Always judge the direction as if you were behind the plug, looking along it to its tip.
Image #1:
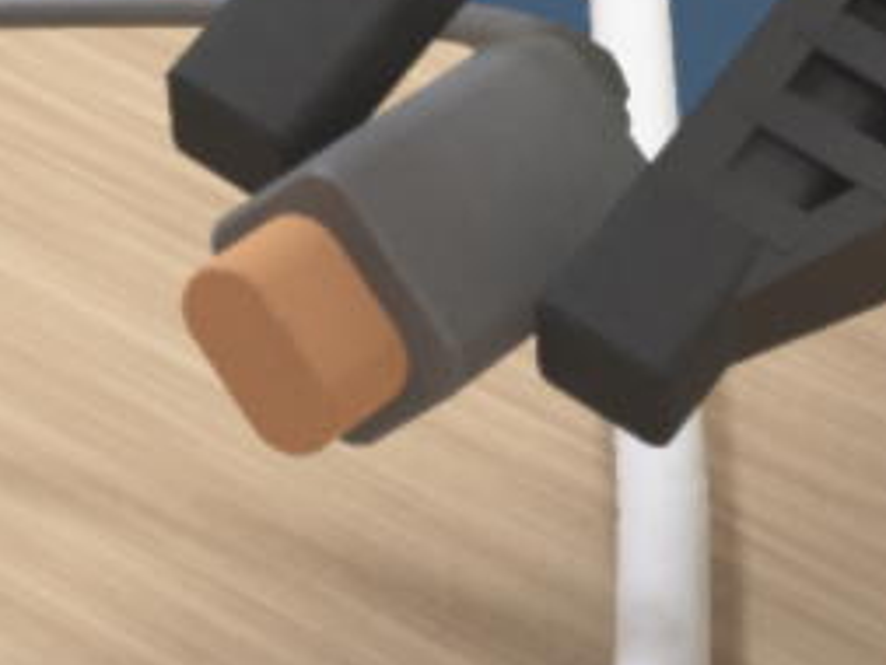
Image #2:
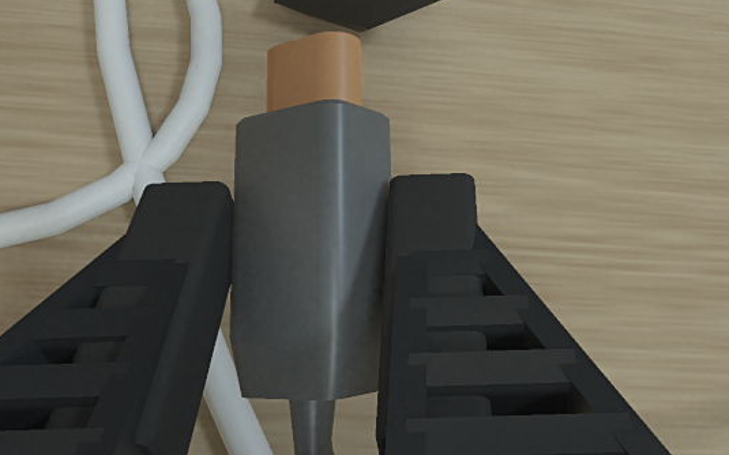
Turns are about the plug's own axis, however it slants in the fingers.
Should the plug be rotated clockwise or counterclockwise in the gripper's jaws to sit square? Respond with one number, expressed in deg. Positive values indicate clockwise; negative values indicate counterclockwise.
+30.0
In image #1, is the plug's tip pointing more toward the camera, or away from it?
Toward
